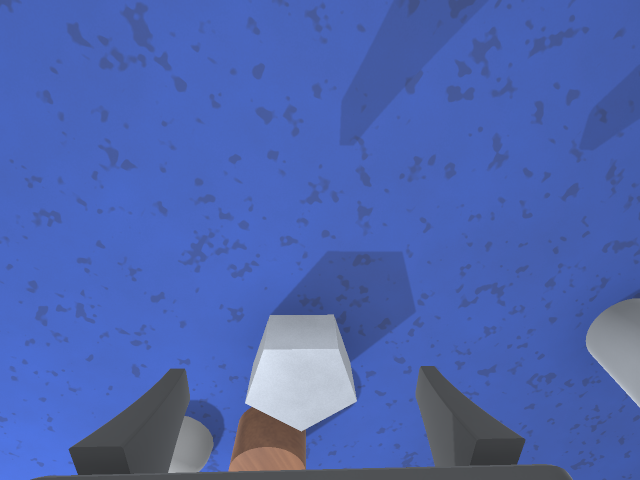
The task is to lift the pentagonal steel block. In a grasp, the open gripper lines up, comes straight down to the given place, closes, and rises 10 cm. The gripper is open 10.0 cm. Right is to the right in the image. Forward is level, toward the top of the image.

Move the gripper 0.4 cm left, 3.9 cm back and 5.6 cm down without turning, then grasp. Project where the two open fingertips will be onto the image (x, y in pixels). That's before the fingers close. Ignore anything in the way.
(220, 361) and (377, 360)

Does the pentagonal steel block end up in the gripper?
Yes.
